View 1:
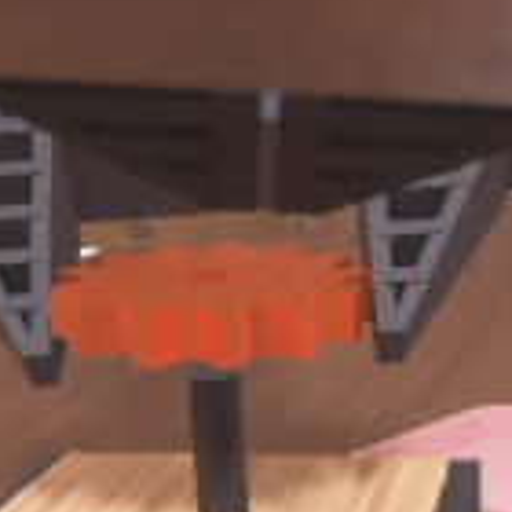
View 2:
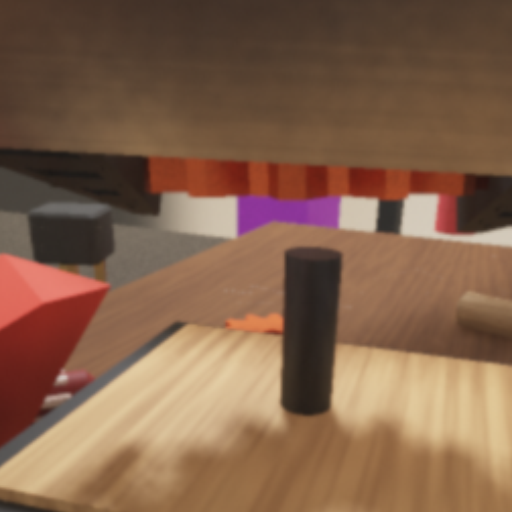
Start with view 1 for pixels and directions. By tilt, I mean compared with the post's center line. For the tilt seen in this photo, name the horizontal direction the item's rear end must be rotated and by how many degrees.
Left, 2°
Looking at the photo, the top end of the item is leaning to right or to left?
right
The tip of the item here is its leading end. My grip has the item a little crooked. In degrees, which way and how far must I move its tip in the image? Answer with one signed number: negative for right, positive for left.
-2°
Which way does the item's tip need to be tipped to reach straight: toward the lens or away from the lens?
Toward the lens, by 4°.
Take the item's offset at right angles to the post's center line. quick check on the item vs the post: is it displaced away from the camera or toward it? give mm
toward the camera, 3.9 mm
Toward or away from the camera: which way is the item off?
Toward the camera
